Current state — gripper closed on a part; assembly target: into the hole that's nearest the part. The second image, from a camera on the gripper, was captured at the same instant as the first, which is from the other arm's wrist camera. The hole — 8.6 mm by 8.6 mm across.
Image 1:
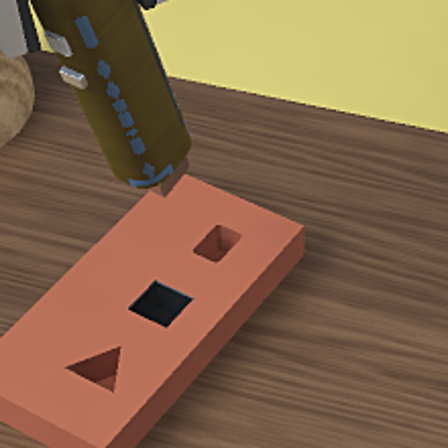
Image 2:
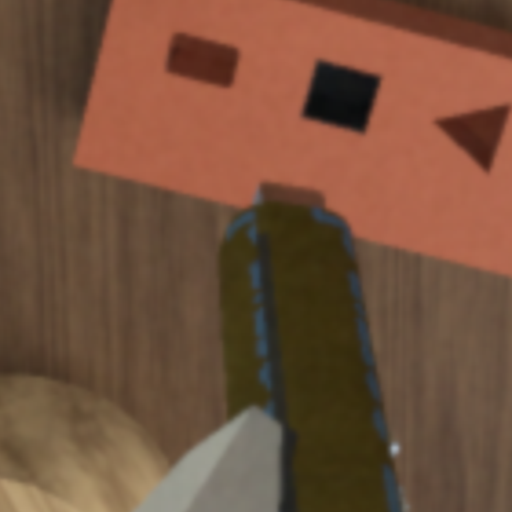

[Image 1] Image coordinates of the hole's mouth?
[160, 303]

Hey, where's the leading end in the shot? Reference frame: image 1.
[162, 178]

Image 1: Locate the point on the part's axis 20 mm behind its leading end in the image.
[130, 106]

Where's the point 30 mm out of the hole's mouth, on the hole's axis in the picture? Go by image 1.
[148, 186]

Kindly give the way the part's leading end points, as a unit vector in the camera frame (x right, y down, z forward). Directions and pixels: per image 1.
[0.19, 0.49, 0.85]

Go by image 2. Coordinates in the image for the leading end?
[280, 206]

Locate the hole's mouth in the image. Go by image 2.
[341, 96]

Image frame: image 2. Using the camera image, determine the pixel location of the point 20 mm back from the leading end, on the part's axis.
[295, 328]

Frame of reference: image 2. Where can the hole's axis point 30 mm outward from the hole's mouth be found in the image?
[308, 219]

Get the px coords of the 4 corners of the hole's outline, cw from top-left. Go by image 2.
[318, 60], [380, 77], [364, 132], [302, 116]

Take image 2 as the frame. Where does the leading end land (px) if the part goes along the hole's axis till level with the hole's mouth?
[316, 88]

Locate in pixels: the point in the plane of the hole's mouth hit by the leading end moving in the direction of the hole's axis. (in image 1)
[173, 292]

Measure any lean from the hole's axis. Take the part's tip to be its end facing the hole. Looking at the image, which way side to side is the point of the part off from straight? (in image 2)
Left

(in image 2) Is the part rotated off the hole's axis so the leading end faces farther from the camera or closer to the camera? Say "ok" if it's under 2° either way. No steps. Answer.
Closer

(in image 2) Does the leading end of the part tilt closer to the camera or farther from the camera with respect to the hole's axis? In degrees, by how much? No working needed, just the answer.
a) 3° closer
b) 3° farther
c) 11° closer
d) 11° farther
a

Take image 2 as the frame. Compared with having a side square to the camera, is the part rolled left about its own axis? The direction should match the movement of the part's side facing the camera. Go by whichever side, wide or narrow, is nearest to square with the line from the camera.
No
